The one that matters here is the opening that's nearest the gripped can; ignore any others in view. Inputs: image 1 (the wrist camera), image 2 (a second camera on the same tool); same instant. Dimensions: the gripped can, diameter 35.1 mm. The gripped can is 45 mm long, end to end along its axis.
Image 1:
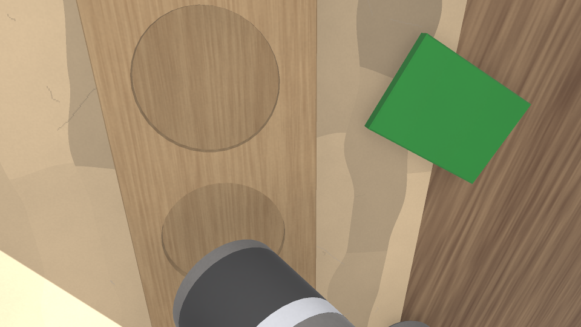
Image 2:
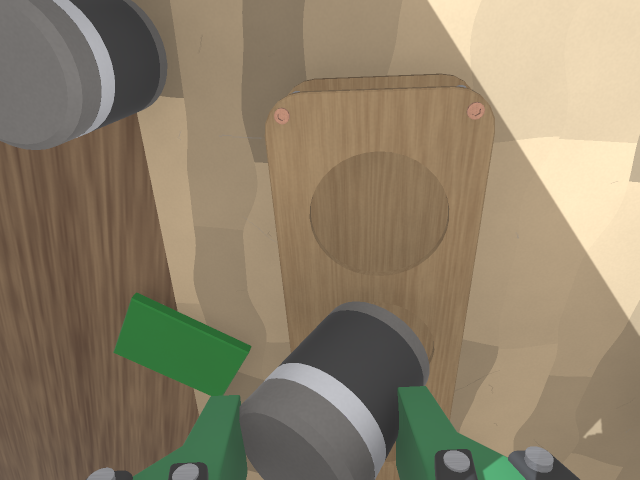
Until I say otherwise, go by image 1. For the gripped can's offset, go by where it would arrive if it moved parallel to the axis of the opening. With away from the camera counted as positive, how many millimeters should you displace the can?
-10.8 mm
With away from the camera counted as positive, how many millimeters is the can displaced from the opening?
10.8 mm
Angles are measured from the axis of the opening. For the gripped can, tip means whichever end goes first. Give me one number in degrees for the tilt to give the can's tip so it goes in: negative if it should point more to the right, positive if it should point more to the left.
-26°
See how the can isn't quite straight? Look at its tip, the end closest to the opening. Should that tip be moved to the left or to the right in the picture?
Right
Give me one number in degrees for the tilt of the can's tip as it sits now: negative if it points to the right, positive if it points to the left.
+26°
